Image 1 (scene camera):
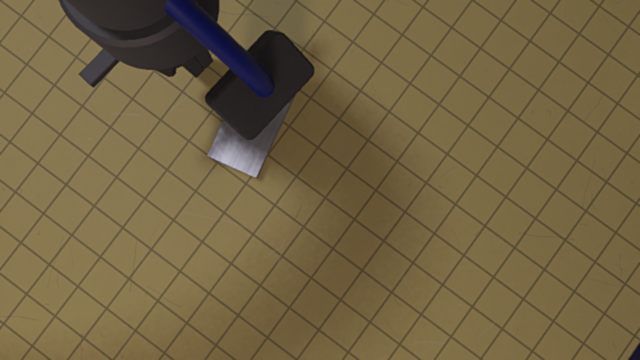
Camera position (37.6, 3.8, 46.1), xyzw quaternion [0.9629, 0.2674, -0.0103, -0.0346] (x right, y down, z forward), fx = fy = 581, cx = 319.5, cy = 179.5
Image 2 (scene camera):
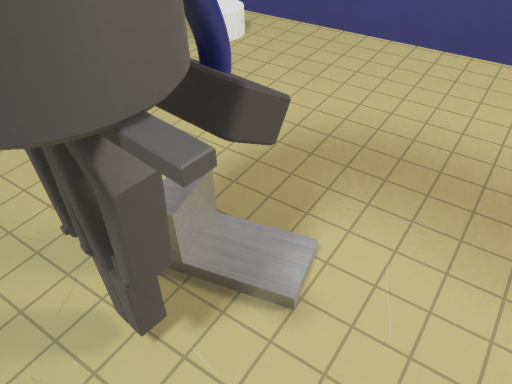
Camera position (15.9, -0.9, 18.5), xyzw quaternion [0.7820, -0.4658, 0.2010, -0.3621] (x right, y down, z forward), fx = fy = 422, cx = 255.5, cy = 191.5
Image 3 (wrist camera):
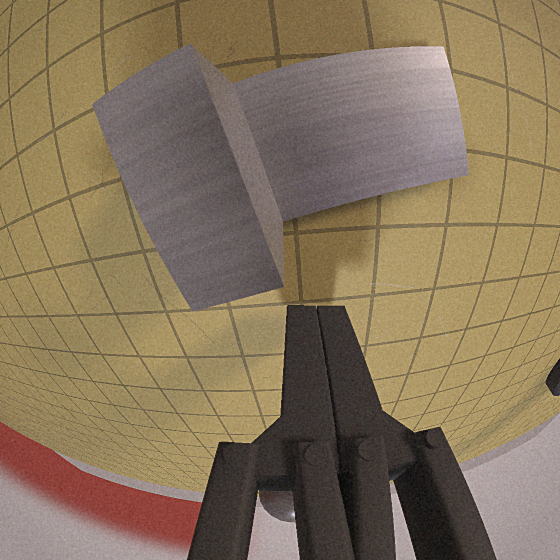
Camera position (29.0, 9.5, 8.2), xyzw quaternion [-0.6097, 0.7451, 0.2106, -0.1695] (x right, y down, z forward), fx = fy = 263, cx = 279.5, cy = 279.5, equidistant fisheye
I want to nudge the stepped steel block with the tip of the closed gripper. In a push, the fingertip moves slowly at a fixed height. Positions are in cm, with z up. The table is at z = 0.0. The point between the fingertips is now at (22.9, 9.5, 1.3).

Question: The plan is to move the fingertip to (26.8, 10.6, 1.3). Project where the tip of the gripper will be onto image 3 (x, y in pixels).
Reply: (258, 223)

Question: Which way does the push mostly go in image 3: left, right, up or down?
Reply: up

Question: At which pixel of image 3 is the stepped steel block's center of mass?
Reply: (287, 144)

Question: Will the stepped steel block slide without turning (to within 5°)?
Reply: No.

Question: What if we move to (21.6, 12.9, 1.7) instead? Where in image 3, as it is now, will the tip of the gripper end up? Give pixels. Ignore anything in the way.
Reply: (232, 366)

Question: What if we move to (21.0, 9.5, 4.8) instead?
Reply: (330, 437)

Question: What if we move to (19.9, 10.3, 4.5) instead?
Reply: (309, 446)

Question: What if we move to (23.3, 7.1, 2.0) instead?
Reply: (389, 311)
